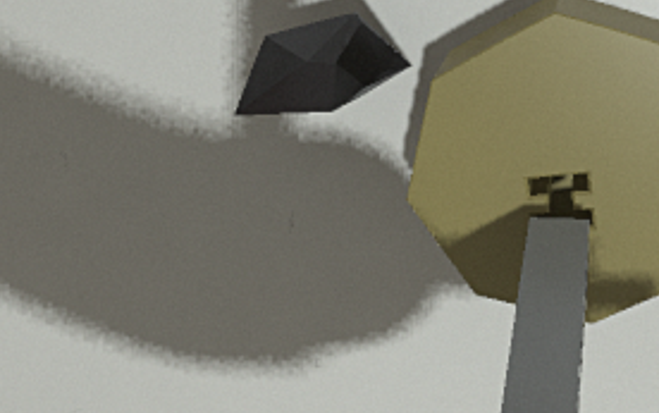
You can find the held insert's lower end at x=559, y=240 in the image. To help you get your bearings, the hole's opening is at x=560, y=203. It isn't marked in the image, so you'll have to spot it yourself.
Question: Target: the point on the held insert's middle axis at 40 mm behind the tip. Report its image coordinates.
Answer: x=545, y=375
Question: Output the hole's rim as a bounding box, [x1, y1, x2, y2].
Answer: [528, 174, 592, 231]
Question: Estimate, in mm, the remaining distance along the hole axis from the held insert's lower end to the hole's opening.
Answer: 5.2 mm
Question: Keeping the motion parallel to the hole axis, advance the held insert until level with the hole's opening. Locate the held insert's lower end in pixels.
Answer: x=560, y=230
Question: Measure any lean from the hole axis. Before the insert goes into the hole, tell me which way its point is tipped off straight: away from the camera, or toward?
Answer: Toward
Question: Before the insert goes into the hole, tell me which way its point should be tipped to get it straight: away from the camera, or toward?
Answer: Away
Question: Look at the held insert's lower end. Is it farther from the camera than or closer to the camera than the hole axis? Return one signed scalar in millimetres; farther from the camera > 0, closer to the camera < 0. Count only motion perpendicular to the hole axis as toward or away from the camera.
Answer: 6.6
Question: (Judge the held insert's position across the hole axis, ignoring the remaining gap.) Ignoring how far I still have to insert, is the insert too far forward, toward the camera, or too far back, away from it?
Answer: It's too far back.
